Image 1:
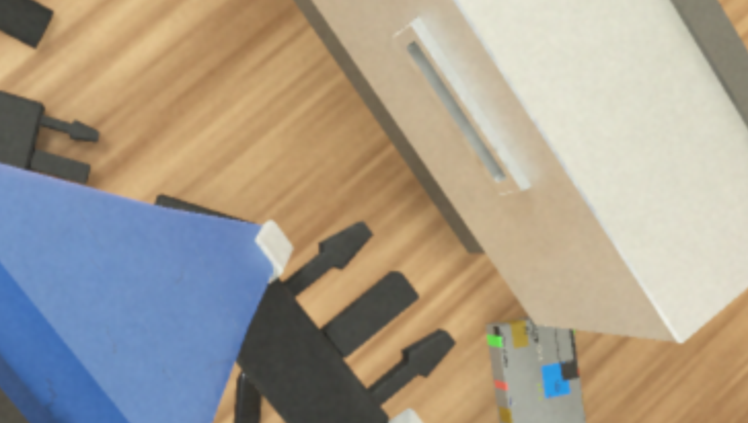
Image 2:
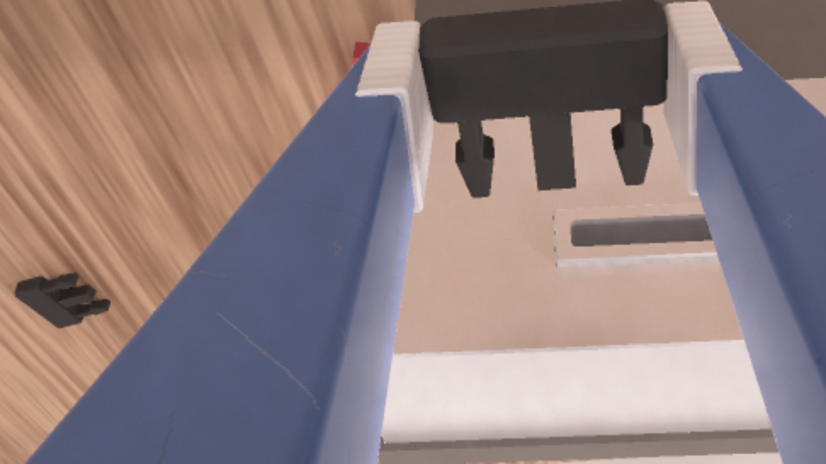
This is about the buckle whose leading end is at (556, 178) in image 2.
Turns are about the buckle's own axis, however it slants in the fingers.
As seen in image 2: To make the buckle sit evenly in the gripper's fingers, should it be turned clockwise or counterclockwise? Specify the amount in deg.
0°
